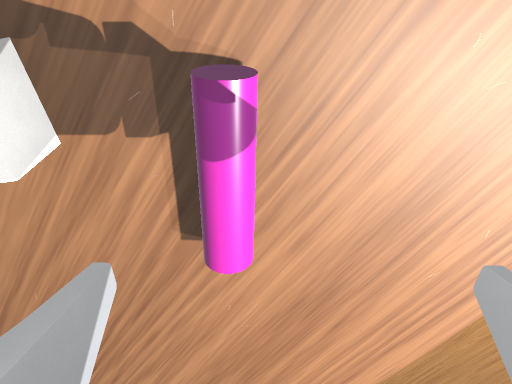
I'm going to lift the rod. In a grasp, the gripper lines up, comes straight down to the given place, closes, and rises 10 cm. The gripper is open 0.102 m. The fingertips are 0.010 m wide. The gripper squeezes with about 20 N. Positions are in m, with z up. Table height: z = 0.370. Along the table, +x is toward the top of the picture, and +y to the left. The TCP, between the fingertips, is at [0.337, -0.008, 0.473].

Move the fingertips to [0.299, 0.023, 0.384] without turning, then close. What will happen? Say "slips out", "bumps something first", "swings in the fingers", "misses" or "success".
success

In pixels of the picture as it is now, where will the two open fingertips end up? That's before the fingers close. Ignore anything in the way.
[128, 208] and [313, 209]

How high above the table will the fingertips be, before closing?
0.014 m

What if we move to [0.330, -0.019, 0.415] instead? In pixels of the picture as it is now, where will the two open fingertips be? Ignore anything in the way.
[190, 189] and [428, 190]

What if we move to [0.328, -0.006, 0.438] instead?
[145, 226] and [416, 227]

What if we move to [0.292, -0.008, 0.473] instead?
[142, 369] and [435, 372]

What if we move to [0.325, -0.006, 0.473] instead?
[114, 303] and [456, 306]
